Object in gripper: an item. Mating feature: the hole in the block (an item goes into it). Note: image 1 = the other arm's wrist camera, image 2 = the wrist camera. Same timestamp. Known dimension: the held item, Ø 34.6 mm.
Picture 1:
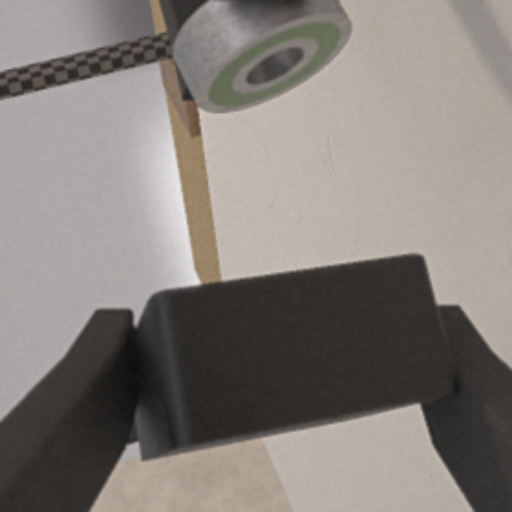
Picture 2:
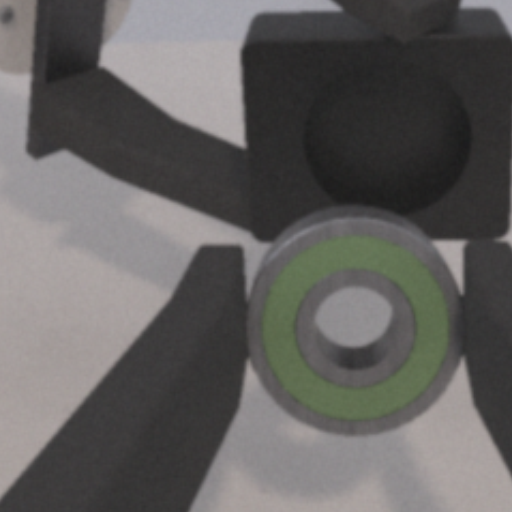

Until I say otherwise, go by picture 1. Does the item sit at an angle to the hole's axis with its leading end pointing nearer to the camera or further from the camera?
further

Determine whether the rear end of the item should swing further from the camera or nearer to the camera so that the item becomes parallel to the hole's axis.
further

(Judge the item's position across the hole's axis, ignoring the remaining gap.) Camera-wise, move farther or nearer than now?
Farther

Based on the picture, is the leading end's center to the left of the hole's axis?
no

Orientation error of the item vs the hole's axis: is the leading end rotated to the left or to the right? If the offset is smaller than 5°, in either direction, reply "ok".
right

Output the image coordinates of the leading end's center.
(275, 66)

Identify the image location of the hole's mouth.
(252, 308)

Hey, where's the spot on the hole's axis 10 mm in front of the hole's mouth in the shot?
(242, 256)

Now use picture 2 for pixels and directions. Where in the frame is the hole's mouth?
(387, 140)

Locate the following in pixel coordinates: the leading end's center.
(352, 308)

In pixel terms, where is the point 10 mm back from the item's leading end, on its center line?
(355, 326)

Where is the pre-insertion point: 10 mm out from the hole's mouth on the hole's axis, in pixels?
(389, 159)

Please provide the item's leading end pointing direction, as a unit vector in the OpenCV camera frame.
[0.00, -0.07, 1.00]

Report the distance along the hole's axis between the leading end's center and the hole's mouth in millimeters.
45.6 mm

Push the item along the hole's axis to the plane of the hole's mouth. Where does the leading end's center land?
(351, 194)

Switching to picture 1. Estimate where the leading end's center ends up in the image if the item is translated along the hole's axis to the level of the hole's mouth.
(324, 289)
